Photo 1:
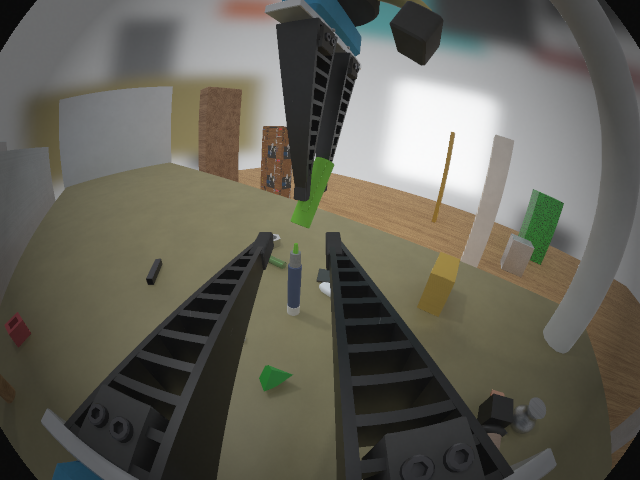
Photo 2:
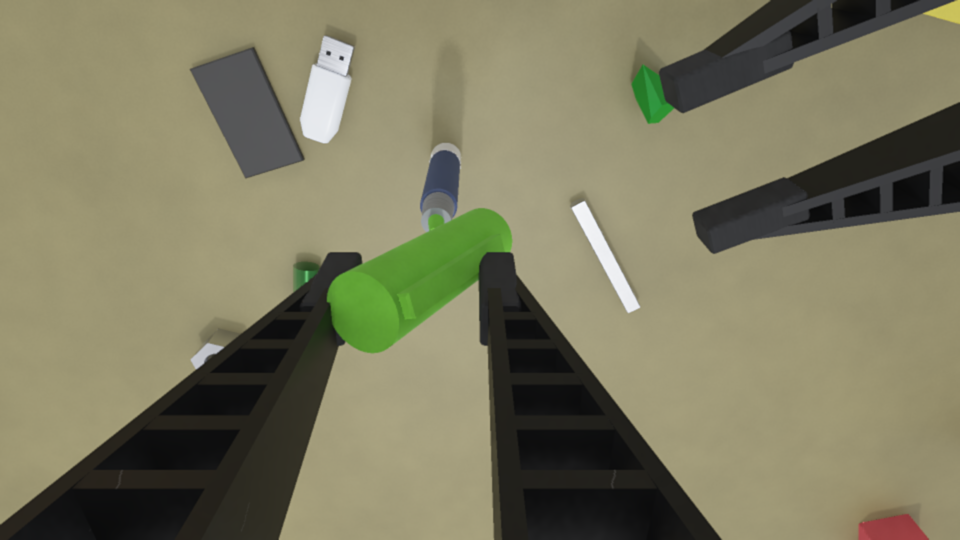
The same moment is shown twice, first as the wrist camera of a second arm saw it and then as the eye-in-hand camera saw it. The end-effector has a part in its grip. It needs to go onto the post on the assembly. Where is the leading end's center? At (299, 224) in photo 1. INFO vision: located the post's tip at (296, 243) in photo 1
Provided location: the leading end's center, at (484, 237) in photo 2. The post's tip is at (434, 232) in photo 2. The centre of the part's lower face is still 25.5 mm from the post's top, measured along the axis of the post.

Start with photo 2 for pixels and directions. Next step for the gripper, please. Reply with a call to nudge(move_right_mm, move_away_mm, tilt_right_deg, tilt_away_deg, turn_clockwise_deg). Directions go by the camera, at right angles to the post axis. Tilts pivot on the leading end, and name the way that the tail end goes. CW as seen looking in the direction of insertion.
nudge(-14.3, 10.9, 26, 6, 0)
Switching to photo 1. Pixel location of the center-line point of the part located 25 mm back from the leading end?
(311, 194)
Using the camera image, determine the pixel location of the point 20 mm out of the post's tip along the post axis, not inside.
(297, 222)
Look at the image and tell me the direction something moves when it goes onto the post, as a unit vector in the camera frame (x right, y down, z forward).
[-0.10, 0.89, 0.44]
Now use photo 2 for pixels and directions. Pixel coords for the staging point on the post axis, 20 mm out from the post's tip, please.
(430, 261)
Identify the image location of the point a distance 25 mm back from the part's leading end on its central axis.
(438, 266)
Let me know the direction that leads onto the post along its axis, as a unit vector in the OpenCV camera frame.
[0.00, -0.46, 0.89]
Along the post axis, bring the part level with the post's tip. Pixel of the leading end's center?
(483, 202)
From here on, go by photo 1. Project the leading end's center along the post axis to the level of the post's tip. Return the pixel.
(298, 253)
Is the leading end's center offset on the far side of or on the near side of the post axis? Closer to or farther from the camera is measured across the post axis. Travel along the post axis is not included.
Near side
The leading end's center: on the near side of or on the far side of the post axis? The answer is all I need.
Near side
